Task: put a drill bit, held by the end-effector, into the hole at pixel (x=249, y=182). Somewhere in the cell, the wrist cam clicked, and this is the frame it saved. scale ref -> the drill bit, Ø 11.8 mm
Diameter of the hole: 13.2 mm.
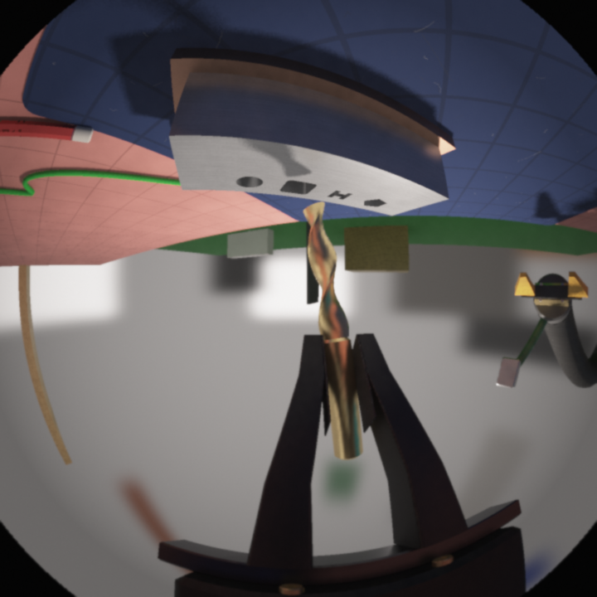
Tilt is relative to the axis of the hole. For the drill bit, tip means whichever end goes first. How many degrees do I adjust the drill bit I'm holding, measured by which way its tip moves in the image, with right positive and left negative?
6°
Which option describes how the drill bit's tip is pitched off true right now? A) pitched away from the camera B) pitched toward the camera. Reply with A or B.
A
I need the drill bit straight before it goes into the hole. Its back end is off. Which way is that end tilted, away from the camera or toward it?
Toward the camera.
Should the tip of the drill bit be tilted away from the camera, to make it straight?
No
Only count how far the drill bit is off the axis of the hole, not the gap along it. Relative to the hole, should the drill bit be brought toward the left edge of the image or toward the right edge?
It should be brought toward the left edge.
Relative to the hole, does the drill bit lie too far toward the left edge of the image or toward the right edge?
It lies too far toward the right edge.
